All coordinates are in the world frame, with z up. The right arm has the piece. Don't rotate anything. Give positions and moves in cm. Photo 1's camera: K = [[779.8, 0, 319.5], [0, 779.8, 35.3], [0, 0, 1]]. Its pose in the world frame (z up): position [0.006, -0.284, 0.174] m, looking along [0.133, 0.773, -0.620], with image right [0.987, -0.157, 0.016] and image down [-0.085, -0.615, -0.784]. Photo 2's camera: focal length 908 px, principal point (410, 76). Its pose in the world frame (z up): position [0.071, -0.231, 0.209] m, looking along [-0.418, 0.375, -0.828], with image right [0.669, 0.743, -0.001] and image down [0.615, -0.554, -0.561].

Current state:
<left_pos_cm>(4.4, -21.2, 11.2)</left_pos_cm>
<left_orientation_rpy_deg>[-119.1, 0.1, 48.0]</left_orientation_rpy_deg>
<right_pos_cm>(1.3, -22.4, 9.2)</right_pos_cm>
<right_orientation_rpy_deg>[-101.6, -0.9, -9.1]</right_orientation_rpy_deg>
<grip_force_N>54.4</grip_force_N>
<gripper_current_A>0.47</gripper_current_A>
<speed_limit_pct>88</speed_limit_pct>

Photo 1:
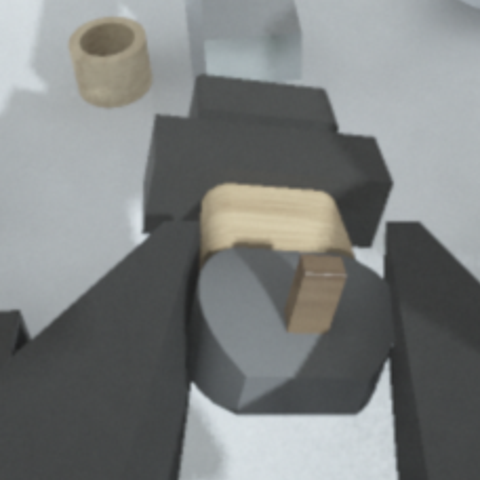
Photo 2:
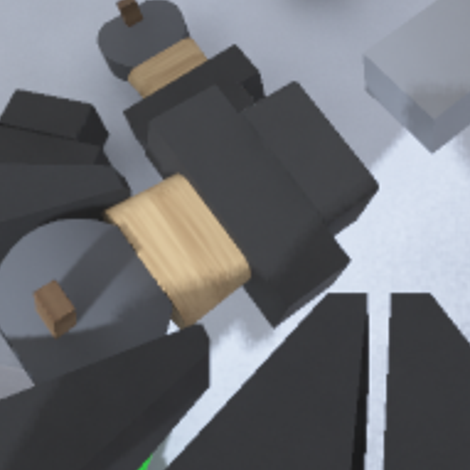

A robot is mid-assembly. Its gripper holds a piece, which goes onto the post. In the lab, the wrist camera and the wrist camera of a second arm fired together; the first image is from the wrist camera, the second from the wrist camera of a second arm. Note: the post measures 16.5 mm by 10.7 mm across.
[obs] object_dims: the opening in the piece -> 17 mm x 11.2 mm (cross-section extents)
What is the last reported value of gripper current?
0.47 A
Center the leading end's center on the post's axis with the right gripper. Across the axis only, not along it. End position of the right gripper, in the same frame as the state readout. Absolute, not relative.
(1.4, -22.4, 9.3)
